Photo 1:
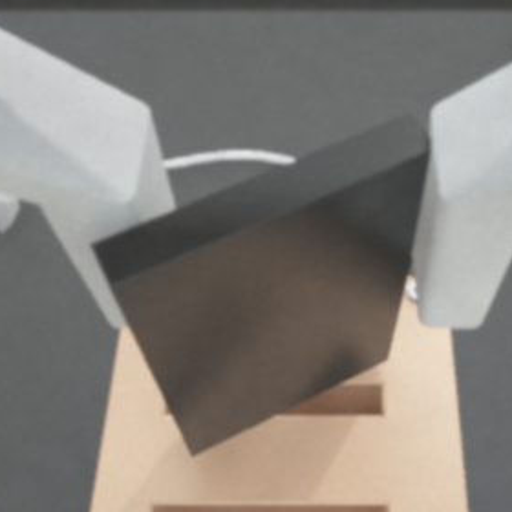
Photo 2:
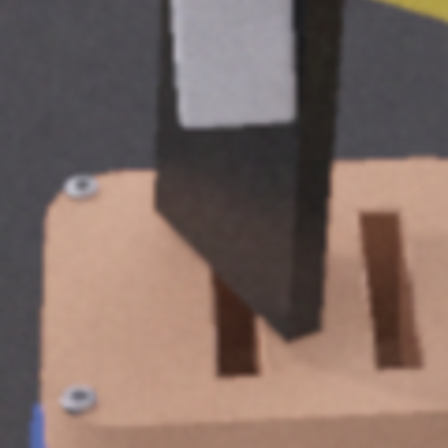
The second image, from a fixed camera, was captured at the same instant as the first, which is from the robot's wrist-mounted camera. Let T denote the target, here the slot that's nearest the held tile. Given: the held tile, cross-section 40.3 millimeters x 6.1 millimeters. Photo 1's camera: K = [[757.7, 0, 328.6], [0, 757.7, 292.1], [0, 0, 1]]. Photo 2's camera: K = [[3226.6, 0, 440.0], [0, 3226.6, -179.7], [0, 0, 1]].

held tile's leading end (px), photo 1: (286, 393)
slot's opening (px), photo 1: (274, 398)
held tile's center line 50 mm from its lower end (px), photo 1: (275, 254)
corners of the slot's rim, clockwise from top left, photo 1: (167, 383), (381, 383), (383, 415), (163, 415)
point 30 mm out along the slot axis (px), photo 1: (262, 319)
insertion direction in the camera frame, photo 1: [0.00, 0.53, 0.85]
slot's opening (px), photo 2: (235, 293)
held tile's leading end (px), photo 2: (235, 270)
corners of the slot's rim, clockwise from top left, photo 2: (210, 217), (252, 215), (263, 374), (218, 376)
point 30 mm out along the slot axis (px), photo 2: (231, 124)
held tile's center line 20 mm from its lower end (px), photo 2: (241, 157)
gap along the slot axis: 0.002 m
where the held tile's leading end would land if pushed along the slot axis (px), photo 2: (235, 283)
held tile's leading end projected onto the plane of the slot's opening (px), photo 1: (286, 399)
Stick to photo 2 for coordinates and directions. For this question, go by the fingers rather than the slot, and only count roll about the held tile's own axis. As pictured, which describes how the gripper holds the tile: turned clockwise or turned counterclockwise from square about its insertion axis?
It's held turned counterclockwise from square.
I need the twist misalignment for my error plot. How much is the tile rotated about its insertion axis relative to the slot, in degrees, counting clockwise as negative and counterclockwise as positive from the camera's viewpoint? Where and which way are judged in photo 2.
28°
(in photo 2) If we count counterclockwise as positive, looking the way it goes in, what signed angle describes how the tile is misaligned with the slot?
28°
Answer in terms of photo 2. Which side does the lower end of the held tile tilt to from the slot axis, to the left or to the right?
left
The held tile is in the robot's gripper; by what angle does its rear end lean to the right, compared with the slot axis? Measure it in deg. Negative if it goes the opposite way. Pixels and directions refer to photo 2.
4
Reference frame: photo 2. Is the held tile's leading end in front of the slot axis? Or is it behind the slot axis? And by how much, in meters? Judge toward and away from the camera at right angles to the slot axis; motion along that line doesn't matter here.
behind, 0.002 m
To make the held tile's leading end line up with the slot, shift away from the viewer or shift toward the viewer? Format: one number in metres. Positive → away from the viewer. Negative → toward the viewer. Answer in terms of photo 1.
0.000
